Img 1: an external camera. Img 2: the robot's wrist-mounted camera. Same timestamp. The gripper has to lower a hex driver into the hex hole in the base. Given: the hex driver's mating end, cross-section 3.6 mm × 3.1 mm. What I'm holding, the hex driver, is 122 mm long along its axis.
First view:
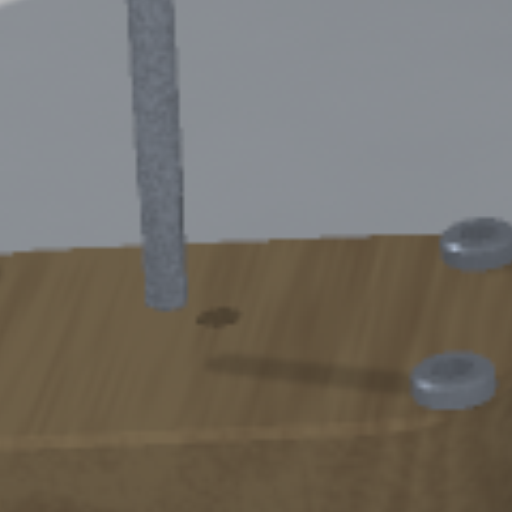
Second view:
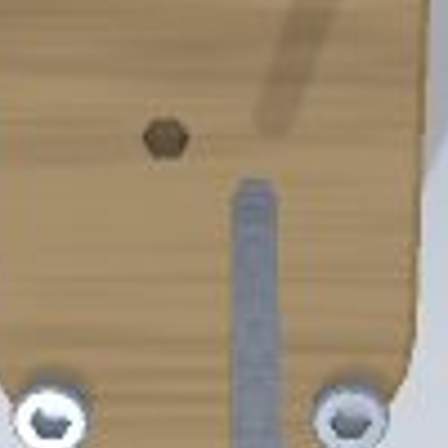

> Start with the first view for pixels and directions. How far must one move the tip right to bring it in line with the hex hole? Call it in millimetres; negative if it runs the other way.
4.1
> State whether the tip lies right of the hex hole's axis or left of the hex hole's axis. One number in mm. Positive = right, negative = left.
-4.1
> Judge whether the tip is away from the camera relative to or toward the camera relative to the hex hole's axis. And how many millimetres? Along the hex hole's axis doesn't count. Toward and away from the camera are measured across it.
6.4 mm toward
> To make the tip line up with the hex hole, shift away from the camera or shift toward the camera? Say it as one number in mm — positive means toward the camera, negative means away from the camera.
-6.4
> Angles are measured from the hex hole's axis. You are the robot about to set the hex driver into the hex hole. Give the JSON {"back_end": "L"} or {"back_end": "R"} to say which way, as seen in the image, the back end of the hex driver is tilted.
{"back_end": "R"}
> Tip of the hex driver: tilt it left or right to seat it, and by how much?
Right by 5°
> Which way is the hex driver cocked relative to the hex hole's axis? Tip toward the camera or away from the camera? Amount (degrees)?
1° away
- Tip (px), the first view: (167, 303)
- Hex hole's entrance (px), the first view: (219, 317)
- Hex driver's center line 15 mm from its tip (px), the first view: (157, 131)
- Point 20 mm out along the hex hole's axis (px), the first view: (188, 93)
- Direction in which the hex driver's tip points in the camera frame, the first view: [-0.03, 0.87, 0.49]
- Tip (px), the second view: (254, 196)
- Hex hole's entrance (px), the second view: (165, 138)
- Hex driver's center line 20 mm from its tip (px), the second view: (254, 297)
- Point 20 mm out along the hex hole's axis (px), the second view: (158, 254)
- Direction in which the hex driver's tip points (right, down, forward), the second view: [0.00, -0.57, 0.82]
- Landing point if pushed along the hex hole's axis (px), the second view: (254, 169)
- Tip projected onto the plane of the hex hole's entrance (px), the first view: (175, 357)
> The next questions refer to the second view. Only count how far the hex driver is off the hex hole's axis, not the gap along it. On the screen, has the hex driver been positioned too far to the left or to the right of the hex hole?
It has been positioned too far to the right.
